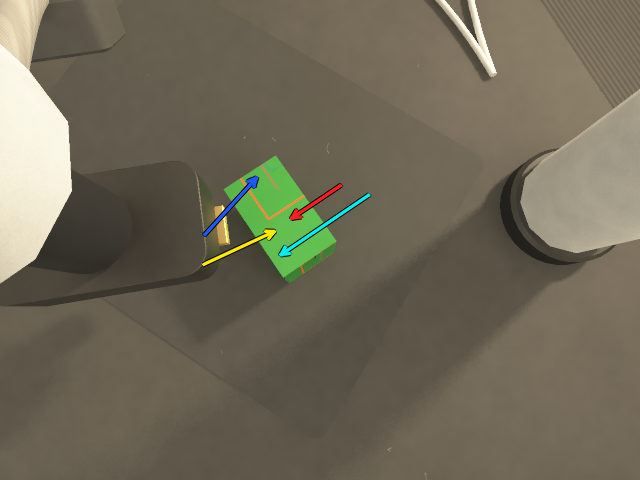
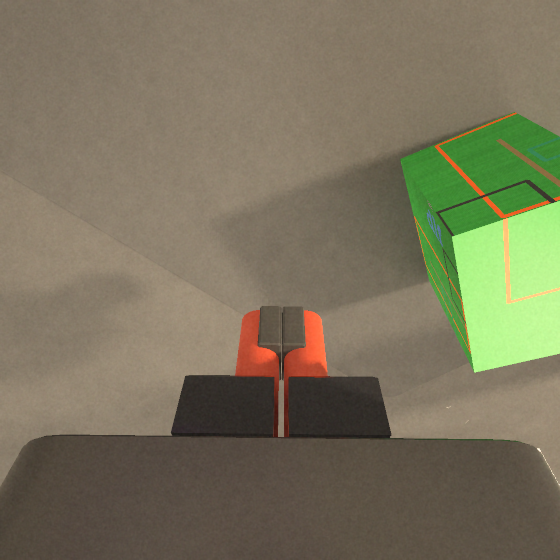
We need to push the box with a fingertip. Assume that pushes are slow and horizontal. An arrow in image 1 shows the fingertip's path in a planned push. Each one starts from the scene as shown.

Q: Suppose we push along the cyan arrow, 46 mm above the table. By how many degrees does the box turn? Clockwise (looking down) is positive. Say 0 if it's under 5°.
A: 54

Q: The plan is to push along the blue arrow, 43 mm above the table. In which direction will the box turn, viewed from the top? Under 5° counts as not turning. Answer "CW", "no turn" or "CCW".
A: CW
